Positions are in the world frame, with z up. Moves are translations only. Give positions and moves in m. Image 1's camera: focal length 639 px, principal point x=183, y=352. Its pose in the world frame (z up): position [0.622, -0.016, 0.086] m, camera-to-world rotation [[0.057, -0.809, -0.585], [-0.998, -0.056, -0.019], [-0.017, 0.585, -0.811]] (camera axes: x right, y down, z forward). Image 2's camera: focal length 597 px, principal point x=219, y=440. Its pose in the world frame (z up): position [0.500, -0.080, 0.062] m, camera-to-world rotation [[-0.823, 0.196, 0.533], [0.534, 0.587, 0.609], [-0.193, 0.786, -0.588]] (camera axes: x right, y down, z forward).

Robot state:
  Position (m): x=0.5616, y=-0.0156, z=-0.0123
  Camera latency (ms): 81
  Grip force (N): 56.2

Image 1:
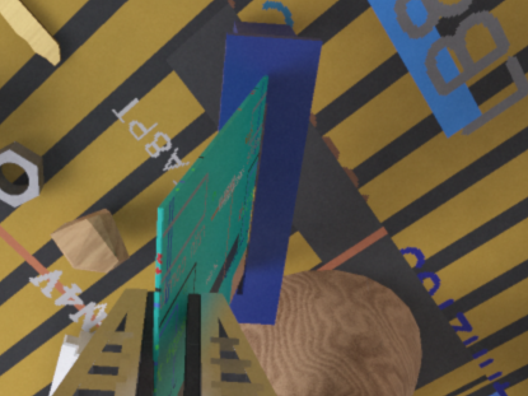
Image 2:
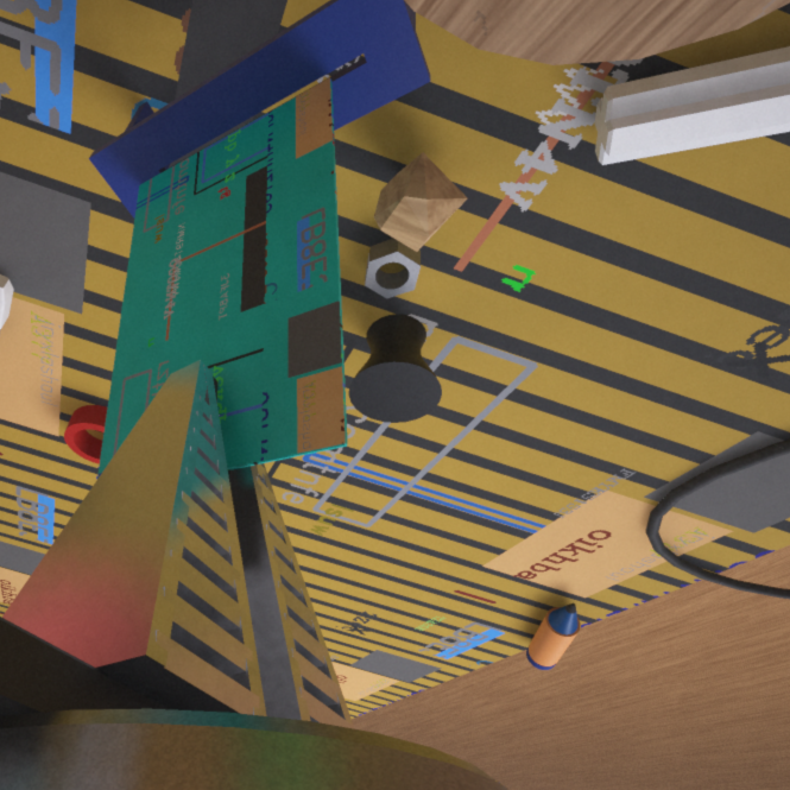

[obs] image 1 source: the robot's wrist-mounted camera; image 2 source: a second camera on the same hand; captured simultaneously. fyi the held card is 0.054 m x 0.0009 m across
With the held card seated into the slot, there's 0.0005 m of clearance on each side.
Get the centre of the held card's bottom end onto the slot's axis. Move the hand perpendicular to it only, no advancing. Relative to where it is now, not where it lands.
x=-0.0072, y=-0.0002, z=0.0000
